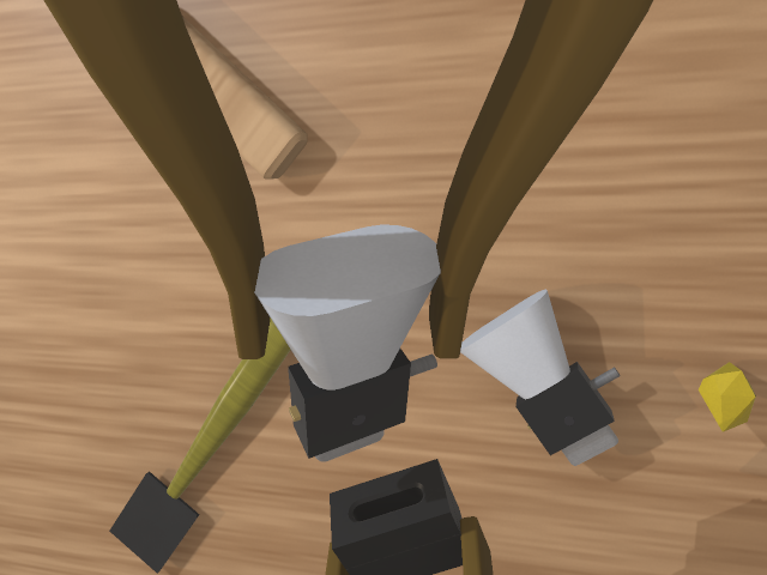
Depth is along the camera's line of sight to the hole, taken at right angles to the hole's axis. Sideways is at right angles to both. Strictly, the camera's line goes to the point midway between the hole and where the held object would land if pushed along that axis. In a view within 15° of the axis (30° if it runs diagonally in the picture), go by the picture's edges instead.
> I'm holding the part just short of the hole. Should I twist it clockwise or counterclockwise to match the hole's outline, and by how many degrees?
Clockwise, 19 degrees.
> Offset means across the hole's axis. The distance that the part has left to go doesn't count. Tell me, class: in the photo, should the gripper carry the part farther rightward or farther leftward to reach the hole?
It should carry it farther rightward.
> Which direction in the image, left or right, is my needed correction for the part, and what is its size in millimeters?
Right, 1.2 mm
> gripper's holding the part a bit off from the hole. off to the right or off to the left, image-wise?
to the left
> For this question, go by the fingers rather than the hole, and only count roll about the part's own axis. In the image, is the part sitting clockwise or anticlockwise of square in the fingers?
anticlockwise
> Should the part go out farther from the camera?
No
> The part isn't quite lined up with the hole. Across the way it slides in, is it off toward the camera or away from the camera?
away
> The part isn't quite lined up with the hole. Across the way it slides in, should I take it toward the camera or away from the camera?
toward
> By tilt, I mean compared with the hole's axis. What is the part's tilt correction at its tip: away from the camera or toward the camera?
The tip needs 13° toward the camera.
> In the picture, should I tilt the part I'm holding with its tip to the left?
No
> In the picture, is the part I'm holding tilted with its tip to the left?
Yes
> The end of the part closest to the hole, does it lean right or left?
It leans left.
